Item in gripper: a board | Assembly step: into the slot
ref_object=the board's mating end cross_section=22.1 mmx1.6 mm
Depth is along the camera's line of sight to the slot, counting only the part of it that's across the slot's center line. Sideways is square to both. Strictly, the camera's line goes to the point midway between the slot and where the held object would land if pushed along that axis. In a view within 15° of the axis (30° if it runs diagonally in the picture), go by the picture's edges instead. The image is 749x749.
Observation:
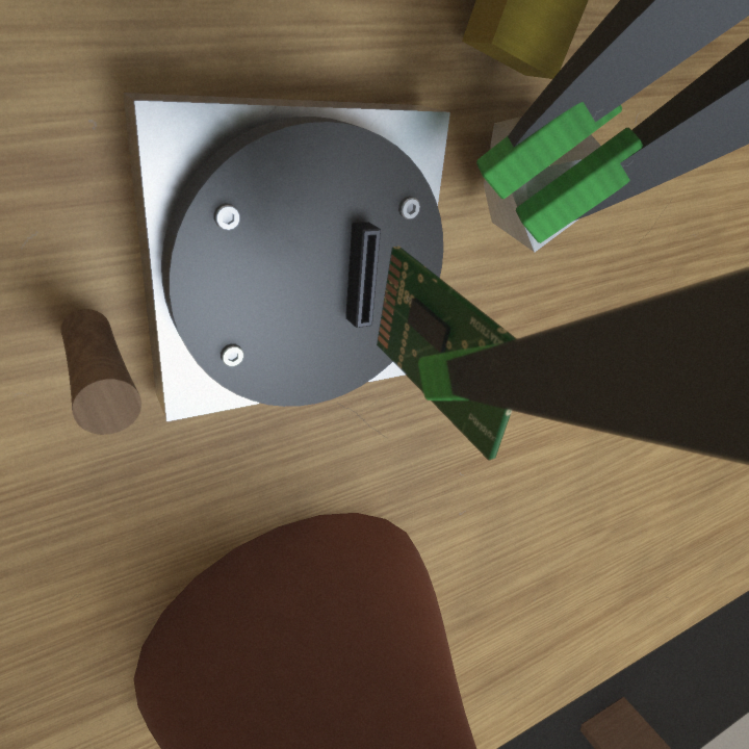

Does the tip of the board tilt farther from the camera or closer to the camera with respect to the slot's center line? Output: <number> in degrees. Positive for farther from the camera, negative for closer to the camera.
-7
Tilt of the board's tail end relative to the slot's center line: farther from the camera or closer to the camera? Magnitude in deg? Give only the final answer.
farther, 7°
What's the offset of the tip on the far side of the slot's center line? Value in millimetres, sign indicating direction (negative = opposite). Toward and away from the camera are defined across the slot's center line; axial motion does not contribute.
-12.8
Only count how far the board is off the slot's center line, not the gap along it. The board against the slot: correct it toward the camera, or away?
away
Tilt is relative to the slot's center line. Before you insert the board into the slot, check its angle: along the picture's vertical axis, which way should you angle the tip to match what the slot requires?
Down
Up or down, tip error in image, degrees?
Up 4°
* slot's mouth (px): (368, 280)
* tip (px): (386, 297)
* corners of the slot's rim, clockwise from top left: (367, 234), (376, 234), (369, 322), (360, 323)
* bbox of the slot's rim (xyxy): [360, 234, 376, 323]
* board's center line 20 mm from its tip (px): (446, 351)
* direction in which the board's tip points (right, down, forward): [-0.51, -0.56, 0.65]
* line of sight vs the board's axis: 45°
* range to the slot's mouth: 14.9 cm
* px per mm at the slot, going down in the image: 4.1
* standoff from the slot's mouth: 26.7 mm
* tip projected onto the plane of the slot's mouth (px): (330, 255)
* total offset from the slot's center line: 12.8 mm
